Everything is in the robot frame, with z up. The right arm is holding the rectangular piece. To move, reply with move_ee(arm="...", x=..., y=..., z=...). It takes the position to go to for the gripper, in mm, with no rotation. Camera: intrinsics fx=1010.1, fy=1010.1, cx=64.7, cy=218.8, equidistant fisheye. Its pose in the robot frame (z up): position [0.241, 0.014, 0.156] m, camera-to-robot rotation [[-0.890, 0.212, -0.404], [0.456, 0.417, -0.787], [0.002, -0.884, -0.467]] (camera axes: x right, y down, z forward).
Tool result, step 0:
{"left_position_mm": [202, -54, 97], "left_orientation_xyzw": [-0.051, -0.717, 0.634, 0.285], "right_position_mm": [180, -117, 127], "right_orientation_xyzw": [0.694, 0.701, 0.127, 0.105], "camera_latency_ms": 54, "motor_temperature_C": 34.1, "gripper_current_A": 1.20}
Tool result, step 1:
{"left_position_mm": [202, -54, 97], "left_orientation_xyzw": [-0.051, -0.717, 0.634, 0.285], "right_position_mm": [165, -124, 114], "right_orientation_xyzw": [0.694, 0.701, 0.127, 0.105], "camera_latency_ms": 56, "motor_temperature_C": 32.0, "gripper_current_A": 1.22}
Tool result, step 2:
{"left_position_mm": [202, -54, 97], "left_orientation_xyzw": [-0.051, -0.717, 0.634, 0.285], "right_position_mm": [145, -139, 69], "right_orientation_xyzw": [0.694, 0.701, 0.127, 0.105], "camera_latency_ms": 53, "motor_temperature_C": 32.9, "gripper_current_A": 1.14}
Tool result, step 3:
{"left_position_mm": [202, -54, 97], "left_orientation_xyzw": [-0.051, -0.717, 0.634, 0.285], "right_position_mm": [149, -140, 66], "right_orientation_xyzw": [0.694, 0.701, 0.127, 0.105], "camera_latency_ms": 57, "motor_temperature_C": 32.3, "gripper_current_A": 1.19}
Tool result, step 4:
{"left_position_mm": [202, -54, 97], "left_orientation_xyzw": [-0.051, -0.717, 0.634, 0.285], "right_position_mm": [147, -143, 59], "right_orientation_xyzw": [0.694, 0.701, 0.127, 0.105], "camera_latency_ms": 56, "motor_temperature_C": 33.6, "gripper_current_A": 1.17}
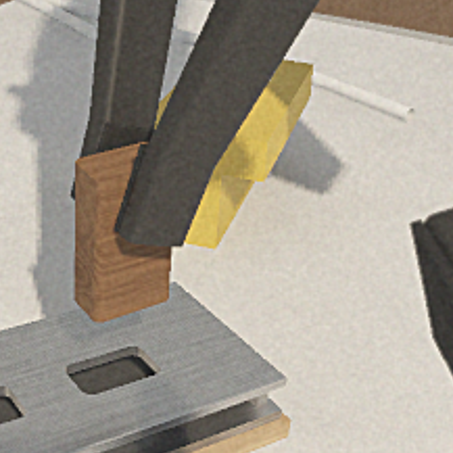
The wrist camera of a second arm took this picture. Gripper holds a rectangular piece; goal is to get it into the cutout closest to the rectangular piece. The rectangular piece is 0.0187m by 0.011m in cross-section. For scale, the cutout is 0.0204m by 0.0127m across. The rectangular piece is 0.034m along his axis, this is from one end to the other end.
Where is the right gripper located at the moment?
[147, -143, 59]
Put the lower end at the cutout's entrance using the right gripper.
move_ee(arm="right", x=146, y=-147, z=37)
